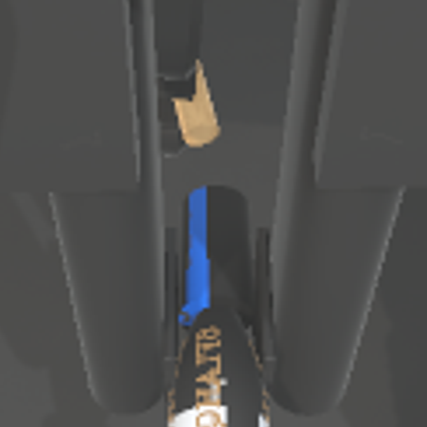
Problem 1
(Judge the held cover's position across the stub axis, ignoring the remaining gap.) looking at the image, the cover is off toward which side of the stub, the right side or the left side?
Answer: the left side

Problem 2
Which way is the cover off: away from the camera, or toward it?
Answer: away

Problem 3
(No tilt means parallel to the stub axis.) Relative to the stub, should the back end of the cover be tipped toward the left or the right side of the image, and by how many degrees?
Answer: Toward the right side, 11 degrees

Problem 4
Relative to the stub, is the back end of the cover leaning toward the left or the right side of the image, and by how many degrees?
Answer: Toward the left side, 11 degrees

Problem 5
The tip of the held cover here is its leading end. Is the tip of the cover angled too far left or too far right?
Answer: Too far right

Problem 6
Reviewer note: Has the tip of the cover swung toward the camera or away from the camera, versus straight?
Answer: The tip has swung 15° away from the camera.

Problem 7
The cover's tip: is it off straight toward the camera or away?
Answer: Away, by 15°.

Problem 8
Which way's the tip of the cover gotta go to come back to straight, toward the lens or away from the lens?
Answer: Toward
